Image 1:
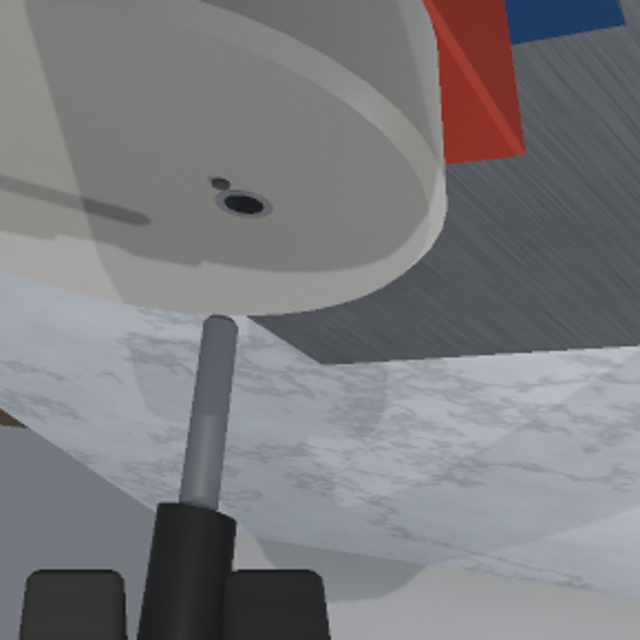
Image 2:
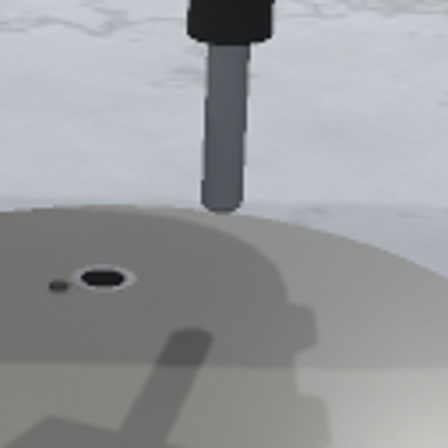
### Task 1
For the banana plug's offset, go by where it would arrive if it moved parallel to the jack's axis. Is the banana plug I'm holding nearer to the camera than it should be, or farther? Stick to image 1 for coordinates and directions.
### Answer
It's farther than it should be.
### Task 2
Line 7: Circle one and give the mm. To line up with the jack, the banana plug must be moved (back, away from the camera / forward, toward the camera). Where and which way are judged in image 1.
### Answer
Forward, toward the camera, 11.5 mm
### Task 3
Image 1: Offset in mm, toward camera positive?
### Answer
-11.5 mm
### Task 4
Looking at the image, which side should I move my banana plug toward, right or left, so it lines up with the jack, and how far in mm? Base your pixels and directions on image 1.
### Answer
Right, 0.8 mm
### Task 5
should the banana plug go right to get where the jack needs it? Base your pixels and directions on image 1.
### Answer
yes
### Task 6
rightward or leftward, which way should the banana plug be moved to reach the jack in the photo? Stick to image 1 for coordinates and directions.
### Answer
rightward
